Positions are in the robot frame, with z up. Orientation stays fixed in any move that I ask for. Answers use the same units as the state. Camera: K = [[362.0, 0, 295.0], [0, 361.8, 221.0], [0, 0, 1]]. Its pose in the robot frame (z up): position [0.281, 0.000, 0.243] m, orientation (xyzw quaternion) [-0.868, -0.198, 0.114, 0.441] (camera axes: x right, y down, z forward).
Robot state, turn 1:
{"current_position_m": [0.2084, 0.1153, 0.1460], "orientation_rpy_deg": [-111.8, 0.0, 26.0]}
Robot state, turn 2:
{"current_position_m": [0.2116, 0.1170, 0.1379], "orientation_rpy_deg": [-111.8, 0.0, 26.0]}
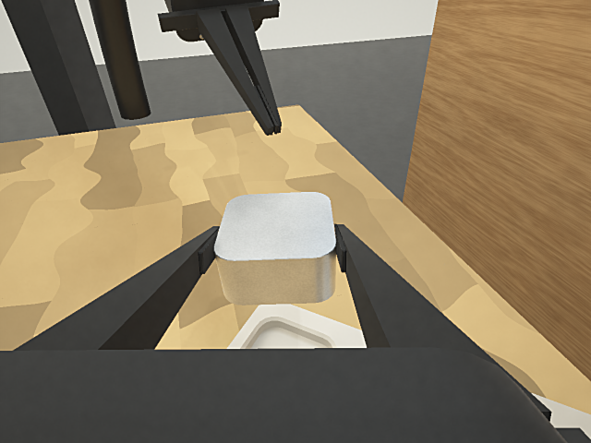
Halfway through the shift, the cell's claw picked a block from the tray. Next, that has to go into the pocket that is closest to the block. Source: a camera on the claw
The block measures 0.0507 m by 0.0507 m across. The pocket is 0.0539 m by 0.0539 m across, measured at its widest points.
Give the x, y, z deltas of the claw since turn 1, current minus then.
[0.0032, 0.0017, -0.0081]

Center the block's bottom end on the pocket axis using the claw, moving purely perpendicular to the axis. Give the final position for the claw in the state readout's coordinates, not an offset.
[0.2086, 0.1173, 0.1379]
